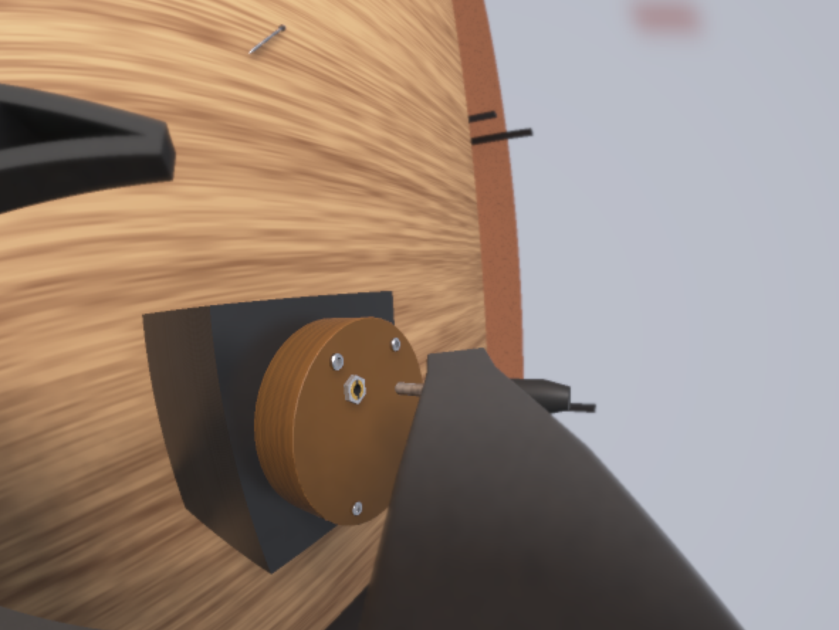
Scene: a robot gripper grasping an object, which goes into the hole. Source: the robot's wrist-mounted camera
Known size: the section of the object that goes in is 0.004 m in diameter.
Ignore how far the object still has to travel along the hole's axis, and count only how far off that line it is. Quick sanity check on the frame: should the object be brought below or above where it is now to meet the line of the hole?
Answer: Below

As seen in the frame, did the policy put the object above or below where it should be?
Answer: Above

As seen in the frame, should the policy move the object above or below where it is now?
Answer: Below

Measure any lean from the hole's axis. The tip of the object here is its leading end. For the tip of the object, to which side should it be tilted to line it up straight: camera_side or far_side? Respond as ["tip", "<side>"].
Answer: ["tip", "camera_side"]

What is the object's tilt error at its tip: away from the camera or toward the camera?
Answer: The tip is off by 2° away from the camera.

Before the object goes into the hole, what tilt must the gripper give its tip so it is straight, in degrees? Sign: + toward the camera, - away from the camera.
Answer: +2°
